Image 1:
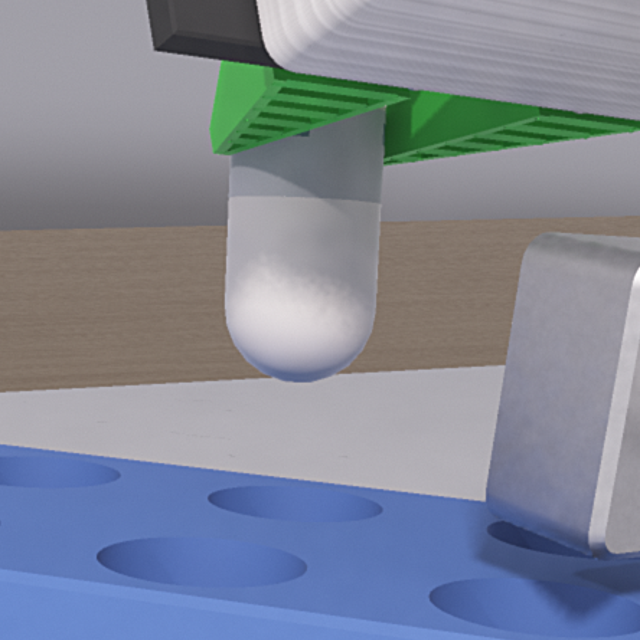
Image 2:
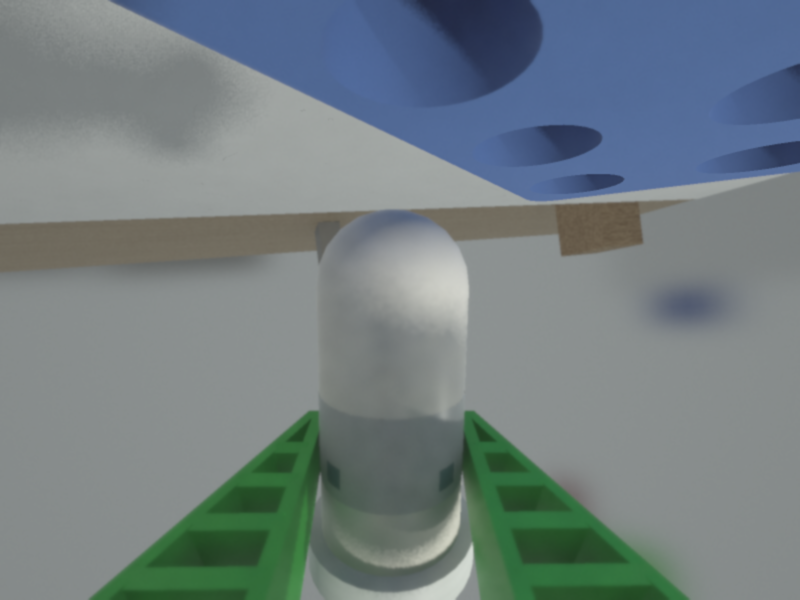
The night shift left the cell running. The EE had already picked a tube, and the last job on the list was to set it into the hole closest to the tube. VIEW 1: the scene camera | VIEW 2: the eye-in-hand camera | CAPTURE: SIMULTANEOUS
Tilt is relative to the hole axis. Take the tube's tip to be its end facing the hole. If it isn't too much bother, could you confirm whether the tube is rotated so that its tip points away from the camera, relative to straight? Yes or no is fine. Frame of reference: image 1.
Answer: No

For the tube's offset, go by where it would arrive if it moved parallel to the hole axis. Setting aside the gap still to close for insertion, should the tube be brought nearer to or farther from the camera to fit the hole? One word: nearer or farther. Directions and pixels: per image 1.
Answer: nearer

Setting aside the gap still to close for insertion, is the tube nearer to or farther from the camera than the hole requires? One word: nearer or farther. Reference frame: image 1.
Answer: farther

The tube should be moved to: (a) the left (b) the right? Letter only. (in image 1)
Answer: b
